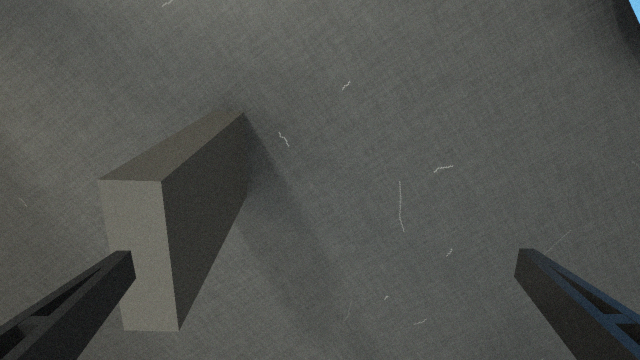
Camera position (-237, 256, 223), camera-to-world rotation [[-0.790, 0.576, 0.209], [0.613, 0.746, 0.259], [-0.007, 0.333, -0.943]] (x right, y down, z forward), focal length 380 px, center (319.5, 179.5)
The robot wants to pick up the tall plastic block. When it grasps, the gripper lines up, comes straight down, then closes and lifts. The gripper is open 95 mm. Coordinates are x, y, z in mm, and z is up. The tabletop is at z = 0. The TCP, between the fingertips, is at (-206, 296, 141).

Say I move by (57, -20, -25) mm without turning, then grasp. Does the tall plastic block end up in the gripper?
Yes

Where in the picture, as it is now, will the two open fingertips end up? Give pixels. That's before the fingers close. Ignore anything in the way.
(5, 274) and (294, 273)

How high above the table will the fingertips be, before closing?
117 mm

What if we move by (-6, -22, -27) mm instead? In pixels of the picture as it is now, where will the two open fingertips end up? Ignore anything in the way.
(135, 154) and (454, 152)

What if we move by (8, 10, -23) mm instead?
(172, 259) and (472, 258)

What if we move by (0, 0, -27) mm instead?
(173, 219) and (475, 217)

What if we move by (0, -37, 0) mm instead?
(13, 152) and (437, 149)

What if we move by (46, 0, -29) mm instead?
(82, 288) and (356, 287)

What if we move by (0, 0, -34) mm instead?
(180, 210) and (467, 208)
